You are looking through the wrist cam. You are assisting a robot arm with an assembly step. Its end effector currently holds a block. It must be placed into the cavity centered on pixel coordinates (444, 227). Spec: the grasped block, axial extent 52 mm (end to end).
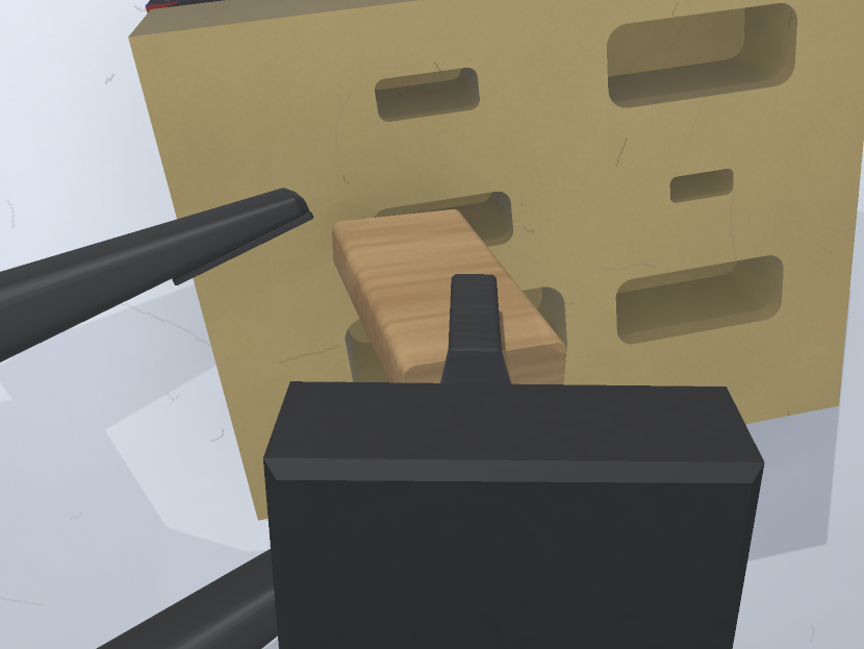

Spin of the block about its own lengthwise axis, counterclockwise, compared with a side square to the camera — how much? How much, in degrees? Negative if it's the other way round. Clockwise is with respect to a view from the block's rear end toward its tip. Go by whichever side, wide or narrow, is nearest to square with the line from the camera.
-28
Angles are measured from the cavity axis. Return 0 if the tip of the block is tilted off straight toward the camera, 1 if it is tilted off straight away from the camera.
0
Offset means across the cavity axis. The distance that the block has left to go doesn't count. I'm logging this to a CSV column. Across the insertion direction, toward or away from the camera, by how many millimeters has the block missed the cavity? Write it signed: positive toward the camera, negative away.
2.4
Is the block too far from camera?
No
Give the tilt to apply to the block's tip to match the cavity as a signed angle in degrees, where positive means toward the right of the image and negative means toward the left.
+9°
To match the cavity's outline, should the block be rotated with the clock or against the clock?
against
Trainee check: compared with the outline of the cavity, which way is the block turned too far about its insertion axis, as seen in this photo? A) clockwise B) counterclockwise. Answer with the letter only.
A
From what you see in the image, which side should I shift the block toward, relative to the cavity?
The right
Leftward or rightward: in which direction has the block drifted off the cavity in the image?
Leftward
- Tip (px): (398, 237)
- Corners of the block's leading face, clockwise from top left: (331, 221), (461, 208), (460, 252), (333, 267)
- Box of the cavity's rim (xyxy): [371, 189, 514, 264]
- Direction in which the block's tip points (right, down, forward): [-0.35, -0.45, 0.82]
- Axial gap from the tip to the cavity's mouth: 4.1 mm
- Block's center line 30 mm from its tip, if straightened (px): (414, 307)
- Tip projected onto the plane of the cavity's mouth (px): (396, 229)
